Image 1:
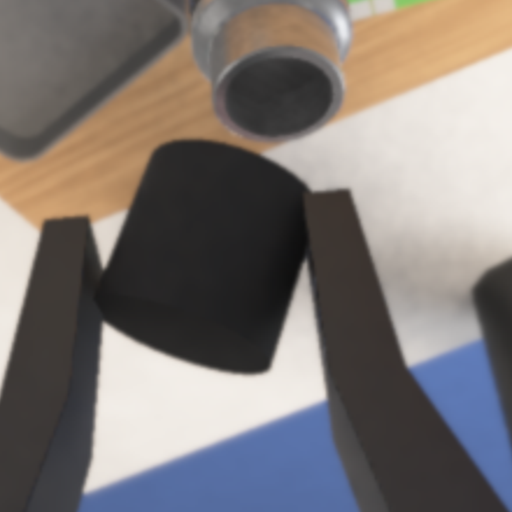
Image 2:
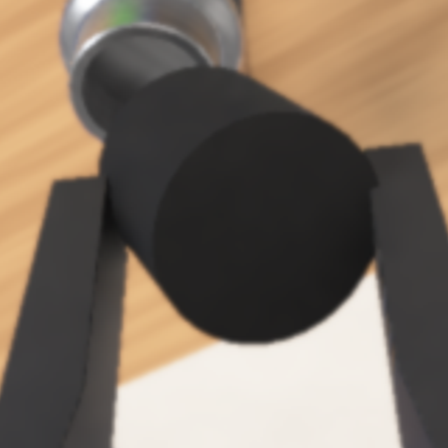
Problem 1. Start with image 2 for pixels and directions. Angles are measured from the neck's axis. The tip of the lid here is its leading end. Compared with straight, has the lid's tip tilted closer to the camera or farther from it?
Farther from the camera.
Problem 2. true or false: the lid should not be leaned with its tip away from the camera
true
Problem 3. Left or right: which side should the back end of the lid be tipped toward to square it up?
Left
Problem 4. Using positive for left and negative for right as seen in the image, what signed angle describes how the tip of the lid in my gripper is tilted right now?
18°
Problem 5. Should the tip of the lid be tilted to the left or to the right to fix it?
The tip should be tilted to the right.
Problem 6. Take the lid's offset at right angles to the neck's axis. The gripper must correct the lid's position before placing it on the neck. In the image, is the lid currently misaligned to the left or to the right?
To the right
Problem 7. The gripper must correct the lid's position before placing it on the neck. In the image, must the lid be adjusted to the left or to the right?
To the left
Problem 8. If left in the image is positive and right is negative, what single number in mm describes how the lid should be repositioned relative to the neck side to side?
+8 mm
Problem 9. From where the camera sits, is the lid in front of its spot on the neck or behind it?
in front
